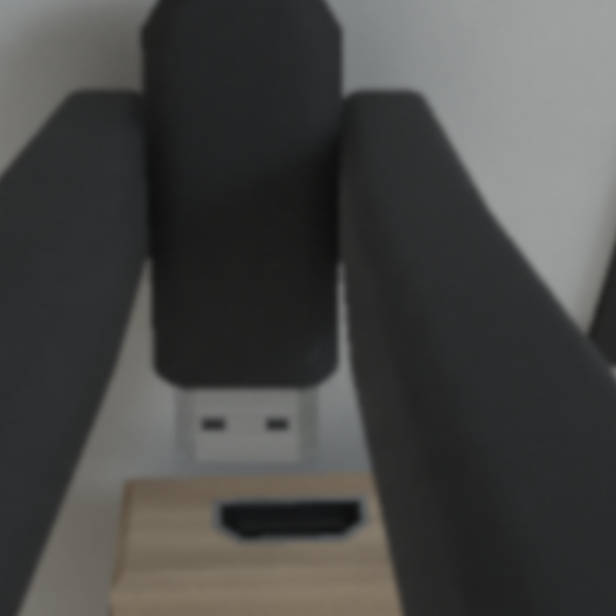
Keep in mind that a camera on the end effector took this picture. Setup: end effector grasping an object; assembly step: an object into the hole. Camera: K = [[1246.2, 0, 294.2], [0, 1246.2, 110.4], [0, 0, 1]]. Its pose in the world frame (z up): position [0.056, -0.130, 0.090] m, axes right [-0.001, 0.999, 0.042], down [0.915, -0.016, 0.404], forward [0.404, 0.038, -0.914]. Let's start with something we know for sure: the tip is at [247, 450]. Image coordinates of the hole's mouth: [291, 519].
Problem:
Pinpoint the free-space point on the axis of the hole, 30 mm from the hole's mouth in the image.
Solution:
[291, 269]
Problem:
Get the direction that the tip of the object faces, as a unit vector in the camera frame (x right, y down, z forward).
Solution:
[0.00, 0.96, 0.29]
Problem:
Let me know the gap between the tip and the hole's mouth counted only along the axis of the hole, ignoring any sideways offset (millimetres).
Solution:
10.5
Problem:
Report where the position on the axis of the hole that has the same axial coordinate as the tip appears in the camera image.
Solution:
[291, 437]
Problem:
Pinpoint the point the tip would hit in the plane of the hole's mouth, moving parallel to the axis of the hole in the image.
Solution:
[248, 533]
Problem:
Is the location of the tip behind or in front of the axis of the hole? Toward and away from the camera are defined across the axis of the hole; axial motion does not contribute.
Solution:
in front
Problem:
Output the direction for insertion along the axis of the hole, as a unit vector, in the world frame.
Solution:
[1.00, 0.00, 0.00]
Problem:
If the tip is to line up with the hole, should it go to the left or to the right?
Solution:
right
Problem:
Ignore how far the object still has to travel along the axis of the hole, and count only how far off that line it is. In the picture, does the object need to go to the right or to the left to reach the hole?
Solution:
It needs to go to the right.
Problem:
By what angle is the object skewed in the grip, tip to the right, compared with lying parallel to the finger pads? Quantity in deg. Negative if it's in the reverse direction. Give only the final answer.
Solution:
0.0
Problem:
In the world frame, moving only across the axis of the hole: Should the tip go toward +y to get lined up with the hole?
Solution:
yes
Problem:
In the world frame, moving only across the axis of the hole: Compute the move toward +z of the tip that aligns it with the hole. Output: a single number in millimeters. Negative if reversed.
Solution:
-1.8
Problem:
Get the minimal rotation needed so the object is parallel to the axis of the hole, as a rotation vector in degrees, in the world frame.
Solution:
[0, 7, 0]
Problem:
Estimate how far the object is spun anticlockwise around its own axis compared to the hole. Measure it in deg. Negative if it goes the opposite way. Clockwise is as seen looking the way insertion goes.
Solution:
-2.4
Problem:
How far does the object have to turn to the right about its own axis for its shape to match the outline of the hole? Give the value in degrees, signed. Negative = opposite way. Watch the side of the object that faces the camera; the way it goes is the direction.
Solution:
2.4
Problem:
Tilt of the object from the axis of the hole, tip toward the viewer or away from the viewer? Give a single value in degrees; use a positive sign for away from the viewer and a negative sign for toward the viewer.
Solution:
-6.7
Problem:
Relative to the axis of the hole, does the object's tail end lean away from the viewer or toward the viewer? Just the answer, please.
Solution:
away
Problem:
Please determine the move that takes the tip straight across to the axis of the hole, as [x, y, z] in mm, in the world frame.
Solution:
[0.0, 4.4, -1.8]
